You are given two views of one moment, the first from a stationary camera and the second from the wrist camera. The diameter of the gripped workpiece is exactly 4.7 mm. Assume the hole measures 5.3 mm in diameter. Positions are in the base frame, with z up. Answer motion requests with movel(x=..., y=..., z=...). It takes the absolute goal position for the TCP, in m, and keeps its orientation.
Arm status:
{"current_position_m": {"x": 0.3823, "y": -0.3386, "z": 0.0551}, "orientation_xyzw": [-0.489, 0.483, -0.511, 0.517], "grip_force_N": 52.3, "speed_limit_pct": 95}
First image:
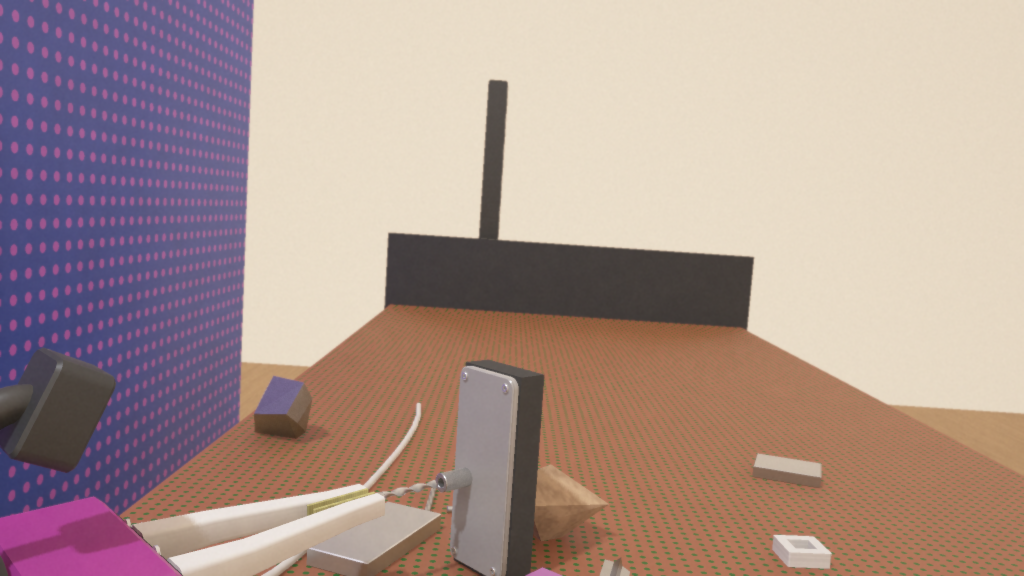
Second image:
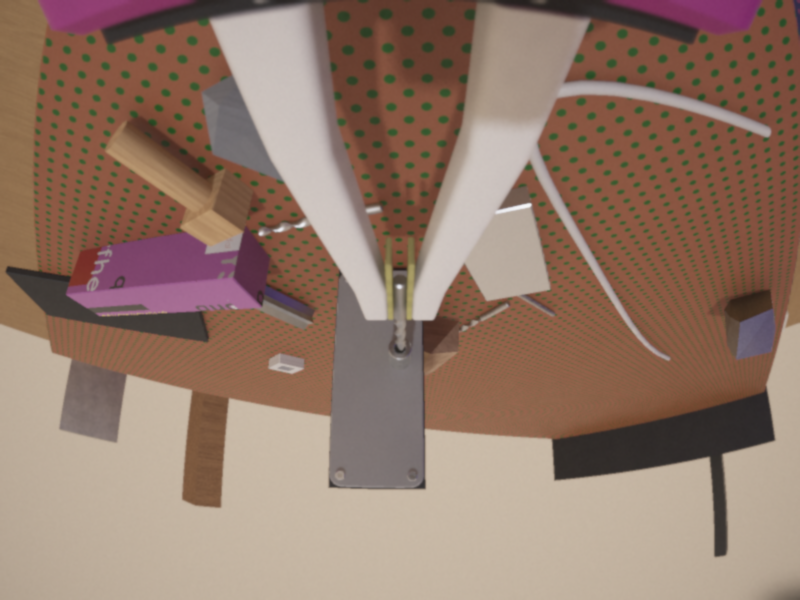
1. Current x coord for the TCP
0.3823
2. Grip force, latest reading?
52.3 N
